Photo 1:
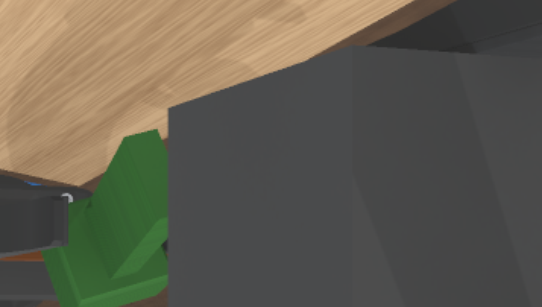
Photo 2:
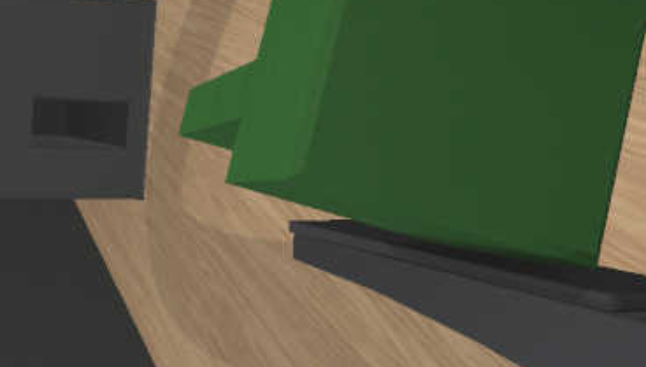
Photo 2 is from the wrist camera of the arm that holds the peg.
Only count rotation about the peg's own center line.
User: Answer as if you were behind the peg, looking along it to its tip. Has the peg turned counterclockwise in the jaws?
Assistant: No
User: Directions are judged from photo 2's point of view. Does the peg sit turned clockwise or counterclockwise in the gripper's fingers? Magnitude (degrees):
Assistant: Clockwise, 15°
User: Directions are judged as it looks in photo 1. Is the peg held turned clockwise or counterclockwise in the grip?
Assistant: Counterclockwise
